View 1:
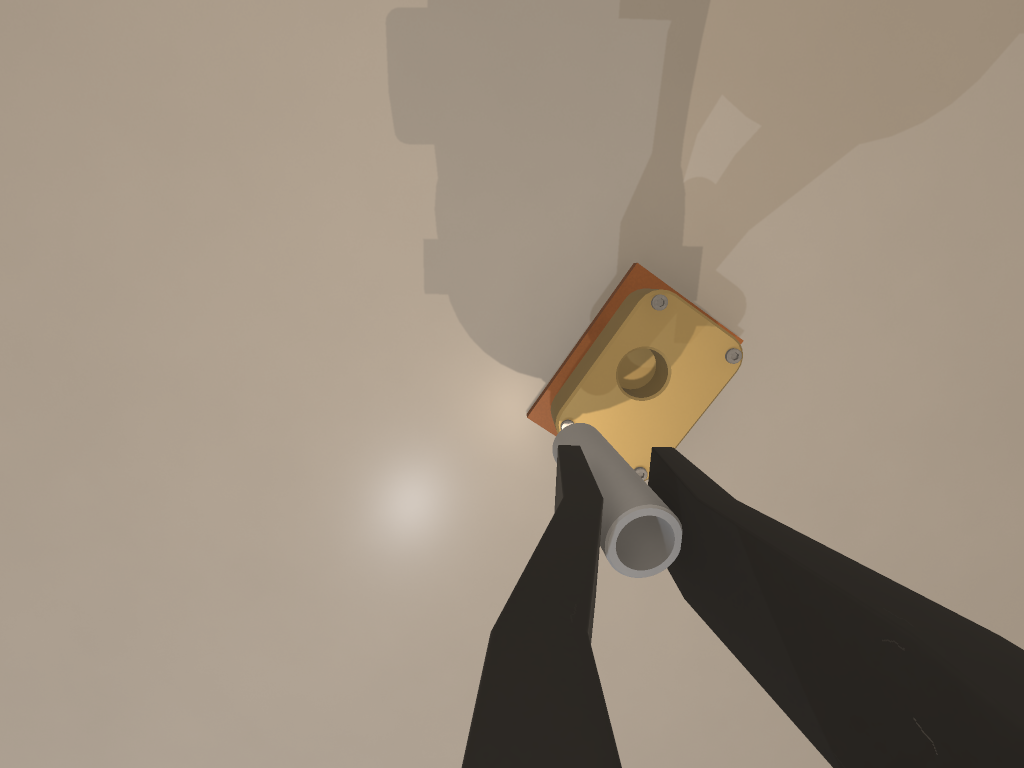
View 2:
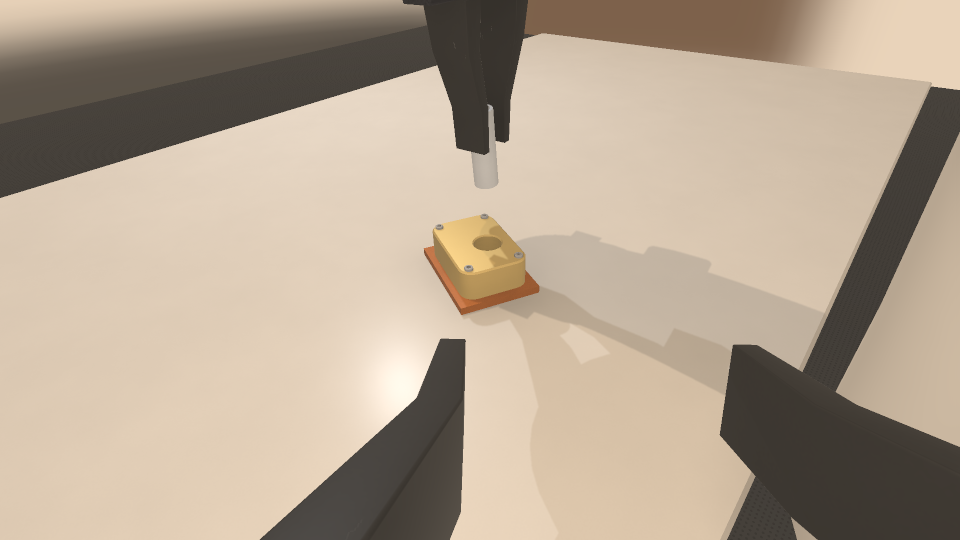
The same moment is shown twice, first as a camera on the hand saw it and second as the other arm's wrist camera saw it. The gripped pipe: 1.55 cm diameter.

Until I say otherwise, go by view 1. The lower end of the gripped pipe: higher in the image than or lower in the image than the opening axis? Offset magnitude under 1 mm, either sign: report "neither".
Lower

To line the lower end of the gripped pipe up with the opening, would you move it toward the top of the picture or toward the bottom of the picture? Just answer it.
Up

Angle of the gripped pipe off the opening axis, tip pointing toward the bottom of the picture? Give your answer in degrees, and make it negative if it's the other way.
0

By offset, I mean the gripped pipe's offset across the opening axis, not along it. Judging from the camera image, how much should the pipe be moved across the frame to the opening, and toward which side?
26 mm toward the right

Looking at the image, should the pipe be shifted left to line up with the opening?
No

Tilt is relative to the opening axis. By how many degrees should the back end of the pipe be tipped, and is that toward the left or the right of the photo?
6°, toward the left.

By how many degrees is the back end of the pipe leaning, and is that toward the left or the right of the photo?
6°, toward the right.
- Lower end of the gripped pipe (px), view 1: (578, 447)
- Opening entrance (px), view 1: (643, 374)
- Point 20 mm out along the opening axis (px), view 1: (663, 387)
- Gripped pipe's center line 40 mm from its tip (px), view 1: (627, 517)
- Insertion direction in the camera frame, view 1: [-0.01, -0.23, 0.97]
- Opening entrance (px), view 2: (487, 242)
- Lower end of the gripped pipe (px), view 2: (486, 182)
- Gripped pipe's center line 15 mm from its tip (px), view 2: (484, 161)
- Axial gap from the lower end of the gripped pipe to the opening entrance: 26 mm
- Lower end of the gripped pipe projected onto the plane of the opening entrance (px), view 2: (487, 217)
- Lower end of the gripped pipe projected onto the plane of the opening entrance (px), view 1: (566, 421)

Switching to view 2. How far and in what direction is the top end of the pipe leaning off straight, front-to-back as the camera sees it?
5° toward the camera

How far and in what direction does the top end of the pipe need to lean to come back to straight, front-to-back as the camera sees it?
5° away from the camera
